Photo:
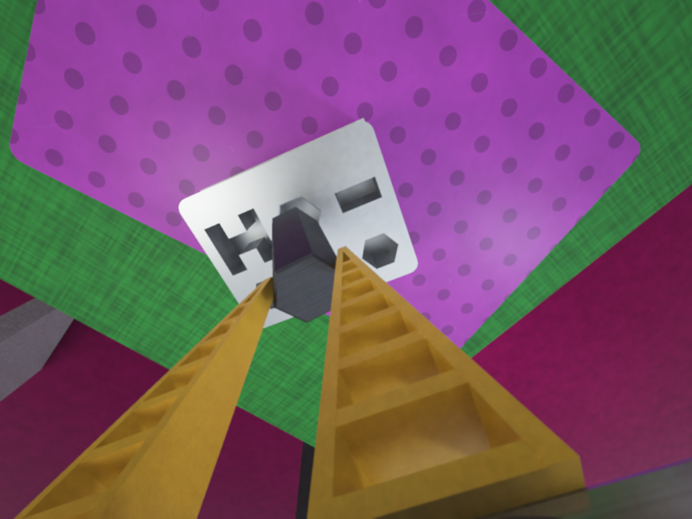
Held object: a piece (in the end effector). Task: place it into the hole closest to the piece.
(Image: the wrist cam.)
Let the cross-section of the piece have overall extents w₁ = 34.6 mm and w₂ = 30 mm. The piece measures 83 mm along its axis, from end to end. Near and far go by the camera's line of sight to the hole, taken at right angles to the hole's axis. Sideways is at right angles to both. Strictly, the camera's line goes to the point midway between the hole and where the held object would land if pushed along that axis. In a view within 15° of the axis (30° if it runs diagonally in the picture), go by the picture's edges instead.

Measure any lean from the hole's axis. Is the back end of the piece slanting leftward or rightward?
It slants rightward.
